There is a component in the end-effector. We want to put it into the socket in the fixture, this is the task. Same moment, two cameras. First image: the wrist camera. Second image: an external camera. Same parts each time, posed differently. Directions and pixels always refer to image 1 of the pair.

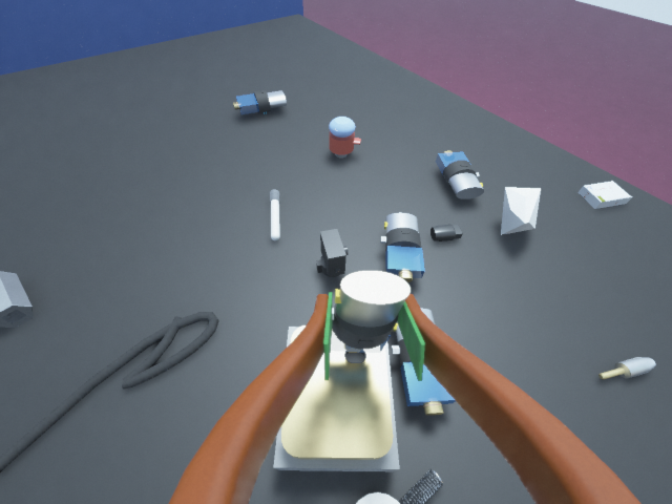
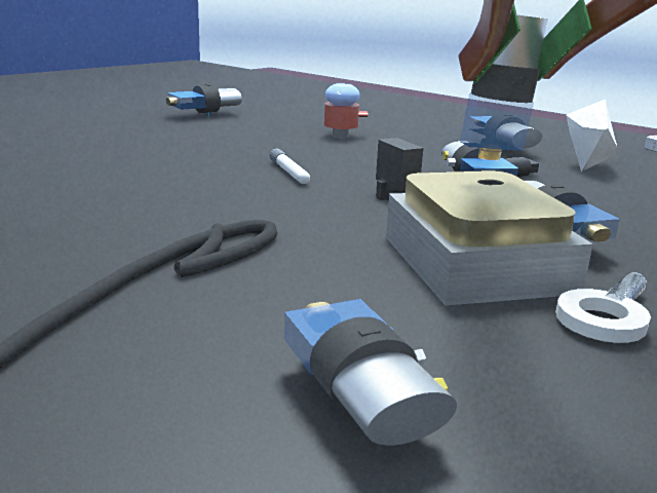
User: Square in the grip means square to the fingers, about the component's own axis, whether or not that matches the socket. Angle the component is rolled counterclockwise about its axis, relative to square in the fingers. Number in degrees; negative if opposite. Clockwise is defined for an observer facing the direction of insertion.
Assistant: 0
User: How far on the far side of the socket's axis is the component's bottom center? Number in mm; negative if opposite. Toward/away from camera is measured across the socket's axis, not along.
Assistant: 0
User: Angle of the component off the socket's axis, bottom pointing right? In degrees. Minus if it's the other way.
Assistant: -5
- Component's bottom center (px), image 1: (353, 346)
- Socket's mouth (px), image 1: (355, 355)
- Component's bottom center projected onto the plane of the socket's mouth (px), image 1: (351, 353)
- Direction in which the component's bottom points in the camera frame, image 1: [-0.10, 0.61, 0.79]

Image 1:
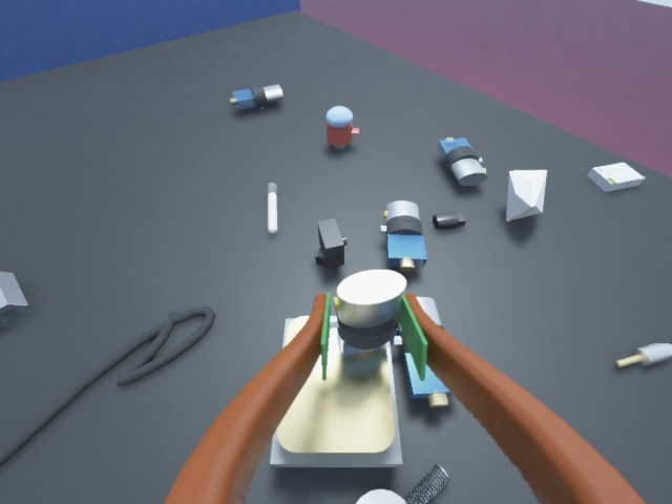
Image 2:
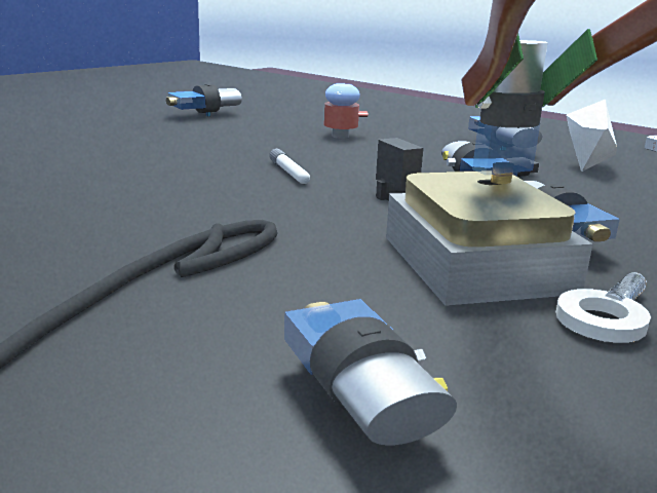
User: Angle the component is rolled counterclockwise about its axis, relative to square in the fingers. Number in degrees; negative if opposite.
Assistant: +12
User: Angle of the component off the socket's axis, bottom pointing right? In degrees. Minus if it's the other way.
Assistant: 0
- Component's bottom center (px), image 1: (363, 347)
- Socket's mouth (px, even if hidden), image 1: (354, 346)
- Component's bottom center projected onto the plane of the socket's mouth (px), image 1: (363, 347)
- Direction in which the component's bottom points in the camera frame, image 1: [0.02, 0.61, 0.79]

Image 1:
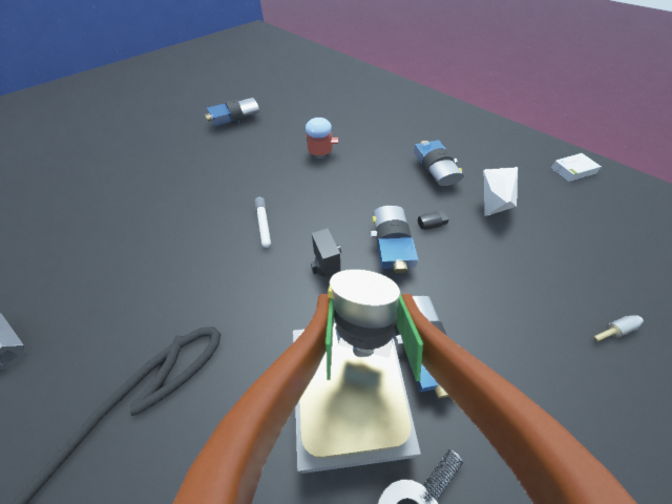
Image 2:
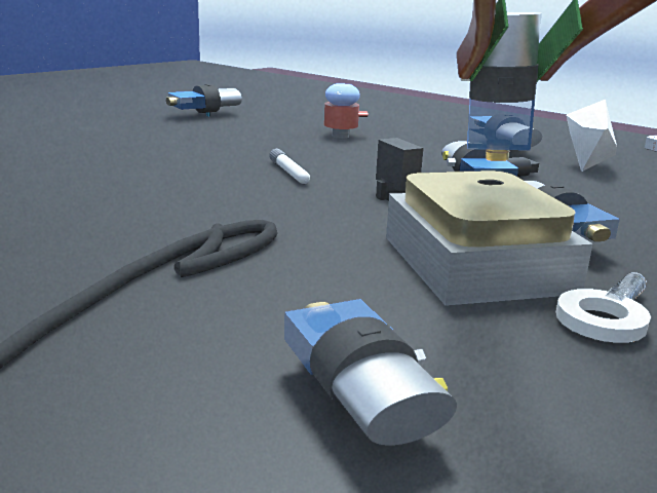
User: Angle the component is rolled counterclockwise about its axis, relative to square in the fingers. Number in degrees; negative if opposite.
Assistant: -16
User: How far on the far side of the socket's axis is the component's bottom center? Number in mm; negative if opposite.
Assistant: -3
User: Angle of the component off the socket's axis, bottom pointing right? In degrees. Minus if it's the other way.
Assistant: +4
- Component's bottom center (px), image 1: (365, 346)
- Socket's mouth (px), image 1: (363, 349)
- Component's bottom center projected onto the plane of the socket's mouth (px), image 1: (364, 354)
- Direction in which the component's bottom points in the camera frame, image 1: [0.08, 0.61, 0.79]
